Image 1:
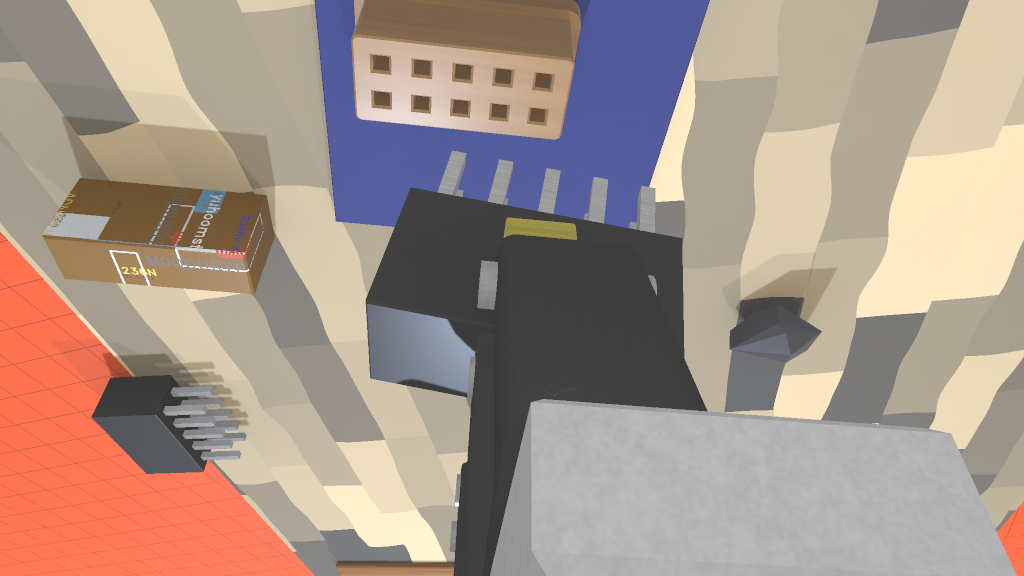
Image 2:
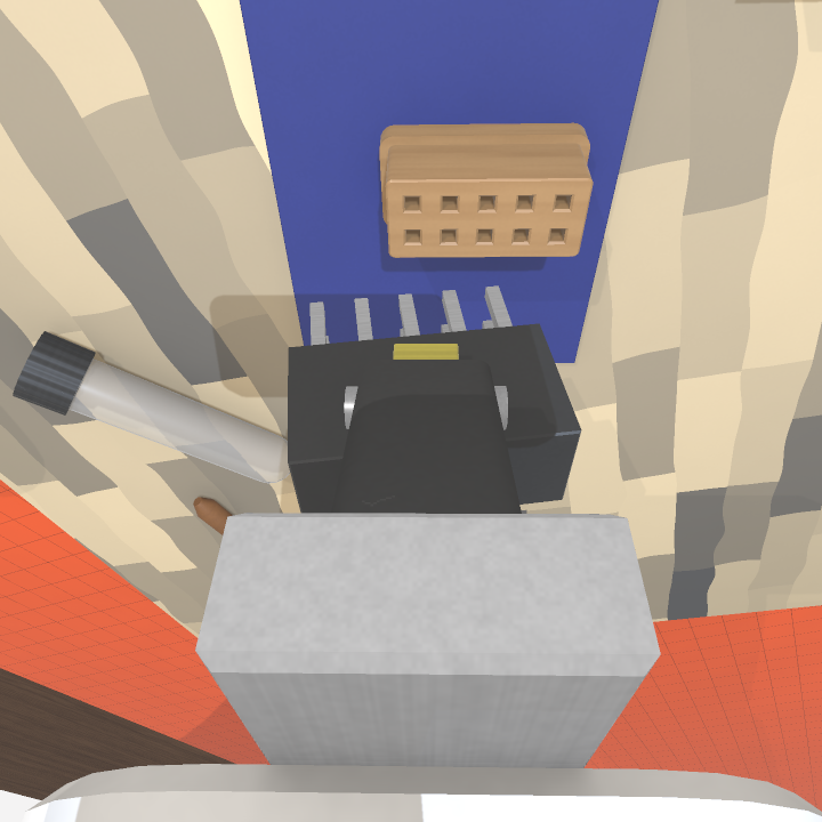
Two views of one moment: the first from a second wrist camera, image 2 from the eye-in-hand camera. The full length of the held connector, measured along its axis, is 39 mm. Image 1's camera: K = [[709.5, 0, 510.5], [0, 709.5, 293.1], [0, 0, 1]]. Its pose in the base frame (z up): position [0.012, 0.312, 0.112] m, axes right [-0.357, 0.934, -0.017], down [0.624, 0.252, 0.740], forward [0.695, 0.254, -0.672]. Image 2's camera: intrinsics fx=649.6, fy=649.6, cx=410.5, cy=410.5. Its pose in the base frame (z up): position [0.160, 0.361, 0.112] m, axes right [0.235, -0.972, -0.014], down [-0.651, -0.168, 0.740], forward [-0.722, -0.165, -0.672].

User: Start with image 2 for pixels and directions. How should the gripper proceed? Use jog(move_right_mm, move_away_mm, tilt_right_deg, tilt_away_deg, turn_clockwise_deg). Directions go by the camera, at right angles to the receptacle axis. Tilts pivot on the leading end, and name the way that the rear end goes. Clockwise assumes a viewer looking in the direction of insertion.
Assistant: jog(17.0, -0.1, -8, -1, 0)

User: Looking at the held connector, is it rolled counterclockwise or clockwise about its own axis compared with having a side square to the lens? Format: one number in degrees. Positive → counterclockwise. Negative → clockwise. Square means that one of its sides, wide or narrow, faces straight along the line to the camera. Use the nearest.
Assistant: -7

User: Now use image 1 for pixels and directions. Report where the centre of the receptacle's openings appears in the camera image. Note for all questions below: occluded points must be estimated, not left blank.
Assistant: [461, 91]

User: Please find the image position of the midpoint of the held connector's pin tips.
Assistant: [549, 193]

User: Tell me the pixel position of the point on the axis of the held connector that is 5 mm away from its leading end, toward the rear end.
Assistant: [545, 212]

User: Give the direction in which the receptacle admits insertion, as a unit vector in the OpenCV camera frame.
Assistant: [0.02, -0.74, 0.67]

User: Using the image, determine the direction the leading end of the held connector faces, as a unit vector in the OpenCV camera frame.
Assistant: [0.15, -0.72, 0.68]

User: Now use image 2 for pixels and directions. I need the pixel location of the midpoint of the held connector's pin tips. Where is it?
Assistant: [405, 316]

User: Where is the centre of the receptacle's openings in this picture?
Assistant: [486, 221]

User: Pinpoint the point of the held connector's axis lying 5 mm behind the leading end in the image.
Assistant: [409, 334]

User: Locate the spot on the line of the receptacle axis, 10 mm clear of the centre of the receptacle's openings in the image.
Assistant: [489, 247]

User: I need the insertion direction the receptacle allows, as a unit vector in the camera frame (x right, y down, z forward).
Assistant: [0.01, -0.74, 0.67]

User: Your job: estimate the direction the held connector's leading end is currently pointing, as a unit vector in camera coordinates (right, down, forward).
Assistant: [-0.12, -0.74, 0.67]

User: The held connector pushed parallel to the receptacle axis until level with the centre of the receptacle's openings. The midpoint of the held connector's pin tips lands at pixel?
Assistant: [408, 226]

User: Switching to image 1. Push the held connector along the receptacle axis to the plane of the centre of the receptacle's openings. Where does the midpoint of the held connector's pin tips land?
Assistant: [546, 94]
